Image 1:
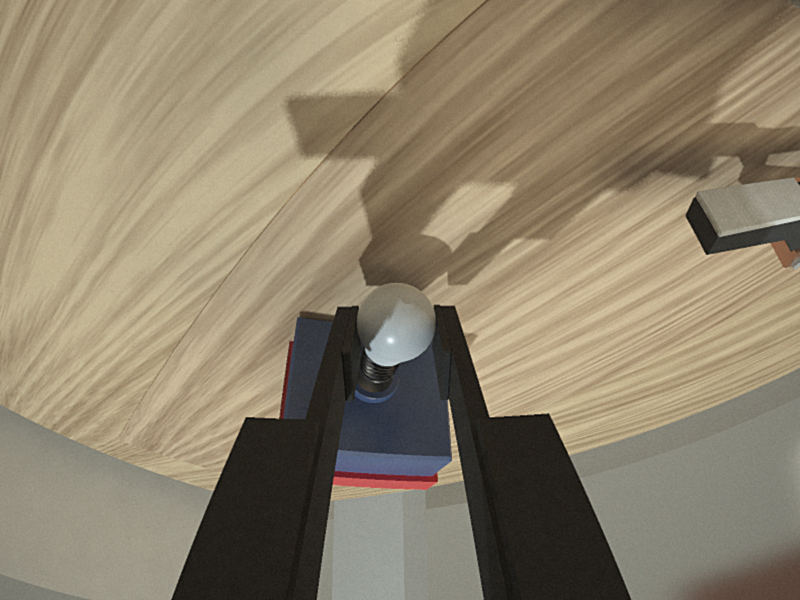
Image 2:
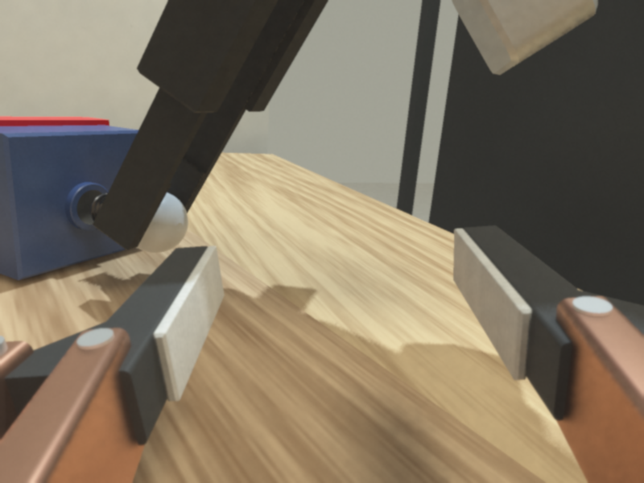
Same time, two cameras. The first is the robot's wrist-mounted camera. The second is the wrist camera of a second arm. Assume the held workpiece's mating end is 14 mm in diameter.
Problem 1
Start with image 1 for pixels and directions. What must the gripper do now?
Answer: It's lined up and straight, so push it straight in.
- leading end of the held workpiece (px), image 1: [376, 367]
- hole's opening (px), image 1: [373, 374]
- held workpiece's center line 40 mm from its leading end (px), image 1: [405, 302]
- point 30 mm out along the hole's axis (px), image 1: [392, 332]
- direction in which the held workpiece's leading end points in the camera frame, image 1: [-0.25, 0.59, 0.77]
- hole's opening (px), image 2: [92, 207]
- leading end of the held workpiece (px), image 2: [103, 209]
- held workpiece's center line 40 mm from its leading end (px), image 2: [176, 226]
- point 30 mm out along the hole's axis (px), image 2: [144, 219]
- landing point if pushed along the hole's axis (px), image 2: [93, 206]
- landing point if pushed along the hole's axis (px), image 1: [373, 375]
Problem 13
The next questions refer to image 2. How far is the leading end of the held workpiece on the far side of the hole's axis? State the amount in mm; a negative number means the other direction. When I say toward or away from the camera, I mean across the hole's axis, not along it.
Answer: 0.2
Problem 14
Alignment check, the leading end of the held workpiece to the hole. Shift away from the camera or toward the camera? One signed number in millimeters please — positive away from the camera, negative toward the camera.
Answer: -0.2
